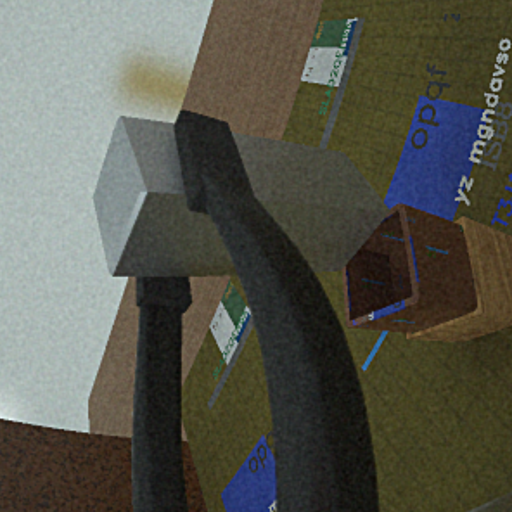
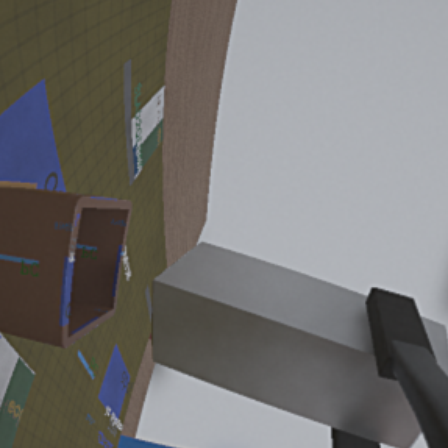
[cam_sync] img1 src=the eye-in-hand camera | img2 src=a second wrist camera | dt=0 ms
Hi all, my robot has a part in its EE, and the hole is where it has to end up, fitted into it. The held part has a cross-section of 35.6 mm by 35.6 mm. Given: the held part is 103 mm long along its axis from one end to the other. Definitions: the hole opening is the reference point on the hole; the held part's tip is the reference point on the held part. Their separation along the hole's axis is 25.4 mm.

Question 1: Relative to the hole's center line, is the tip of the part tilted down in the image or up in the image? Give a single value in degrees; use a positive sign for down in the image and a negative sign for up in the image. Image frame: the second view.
-6

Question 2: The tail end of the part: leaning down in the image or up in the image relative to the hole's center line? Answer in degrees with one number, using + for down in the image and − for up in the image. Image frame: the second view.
+6

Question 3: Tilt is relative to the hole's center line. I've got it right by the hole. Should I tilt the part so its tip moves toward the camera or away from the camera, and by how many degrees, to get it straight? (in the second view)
Tip toward the camera, 11°

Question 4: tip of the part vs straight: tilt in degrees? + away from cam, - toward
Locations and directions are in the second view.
+11°
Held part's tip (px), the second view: (174, 298)
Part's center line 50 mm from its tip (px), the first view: (253, 205)
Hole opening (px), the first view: (374, 267)
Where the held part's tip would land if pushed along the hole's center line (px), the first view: (385, 223)
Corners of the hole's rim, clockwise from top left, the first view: (343, 244), (398, 209), (412, 296), (349, 321)
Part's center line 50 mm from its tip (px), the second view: (296, 341)
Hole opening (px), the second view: (99, 266)
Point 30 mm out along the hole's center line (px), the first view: (326, 257)
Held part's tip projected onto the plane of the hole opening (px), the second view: (114, 286)

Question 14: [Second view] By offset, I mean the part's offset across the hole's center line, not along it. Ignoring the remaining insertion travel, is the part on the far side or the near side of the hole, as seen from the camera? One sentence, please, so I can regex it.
It is on the far side.
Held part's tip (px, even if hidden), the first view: (345, 211)

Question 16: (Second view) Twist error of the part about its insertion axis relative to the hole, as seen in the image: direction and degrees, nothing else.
counterclockwise 20°

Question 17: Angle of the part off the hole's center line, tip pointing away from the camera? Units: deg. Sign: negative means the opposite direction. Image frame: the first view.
+10

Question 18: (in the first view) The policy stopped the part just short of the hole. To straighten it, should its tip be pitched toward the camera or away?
Its tip should be pitched toward the camera.
